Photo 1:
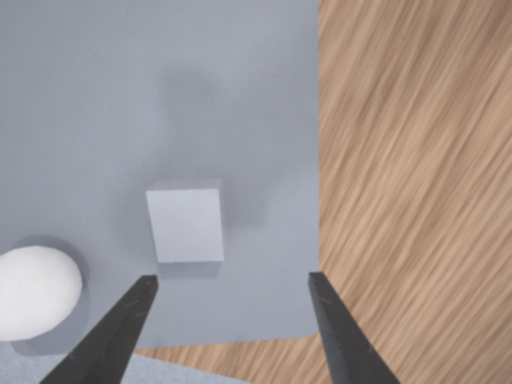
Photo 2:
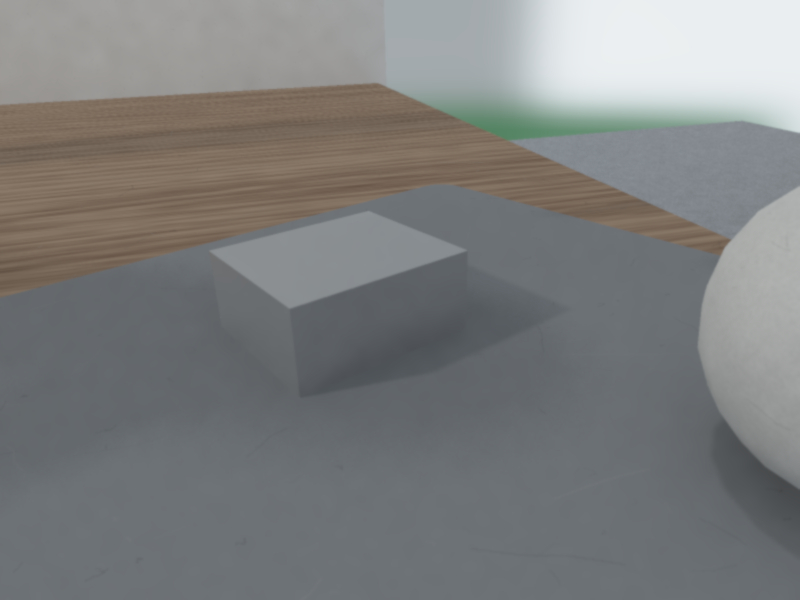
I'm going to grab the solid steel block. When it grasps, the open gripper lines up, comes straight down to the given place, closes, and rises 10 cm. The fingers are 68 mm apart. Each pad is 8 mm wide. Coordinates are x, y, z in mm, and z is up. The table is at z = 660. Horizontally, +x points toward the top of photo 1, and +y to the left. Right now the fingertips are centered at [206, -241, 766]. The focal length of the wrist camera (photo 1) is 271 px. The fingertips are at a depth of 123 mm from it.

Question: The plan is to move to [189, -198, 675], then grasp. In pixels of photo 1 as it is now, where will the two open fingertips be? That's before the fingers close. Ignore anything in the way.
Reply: [144, 225] and [230, 224]

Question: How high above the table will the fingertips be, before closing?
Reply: 15 mm

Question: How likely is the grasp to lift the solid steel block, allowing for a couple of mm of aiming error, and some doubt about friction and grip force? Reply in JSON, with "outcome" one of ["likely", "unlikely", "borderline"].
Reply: {"outcome": "likely"}

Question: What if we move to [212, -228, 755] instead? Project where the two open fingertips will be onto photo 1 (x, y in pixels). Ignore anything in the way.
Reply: [136, 256] and [277, 254]

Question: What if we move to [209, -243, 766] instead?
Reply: [161, 275] and [312, 272]

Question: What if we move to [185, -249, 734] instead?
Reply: [194, 275] and [309, 273]

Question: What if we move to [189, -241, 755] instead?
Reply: [169, 295] and [302, 293]

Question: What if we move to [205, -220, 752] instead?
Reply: [125, 265] and [261, 262]

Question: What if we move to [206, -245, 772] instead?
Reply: [164, 289] and [321, 286]
